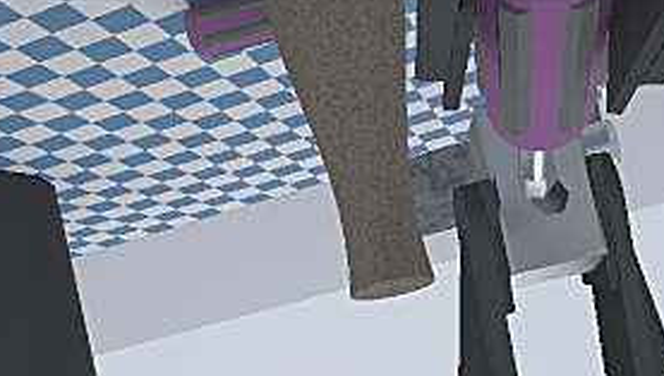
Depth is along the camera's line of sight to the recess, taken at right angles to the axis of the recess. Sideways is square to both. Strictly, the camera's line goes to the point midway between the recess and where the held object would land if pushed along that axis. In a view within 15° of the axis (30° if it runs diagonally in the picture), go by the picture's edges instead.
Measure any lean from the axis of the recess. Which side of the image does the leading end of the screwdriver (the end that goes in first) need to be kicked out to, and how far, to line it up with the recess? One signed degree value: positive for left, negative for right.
7.2°

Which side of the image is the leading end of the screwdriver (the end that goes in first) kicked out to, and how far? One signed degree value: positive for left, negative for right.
-7.2°

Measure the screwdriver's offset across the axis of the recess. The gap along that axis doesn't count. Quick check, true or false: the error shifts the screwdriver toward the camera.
True

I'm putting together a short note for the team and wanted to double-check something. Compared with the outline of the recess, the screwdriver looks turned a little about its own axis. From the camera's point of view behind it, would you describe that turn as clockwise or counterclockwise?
Clockwise

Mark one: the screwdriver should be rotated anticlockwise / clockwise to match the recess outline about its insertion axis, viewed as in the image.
anticlockwise

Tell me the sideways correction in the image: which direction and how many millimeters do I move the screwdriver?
Right, 3 mm

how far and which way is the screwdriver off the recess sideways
3 mm left
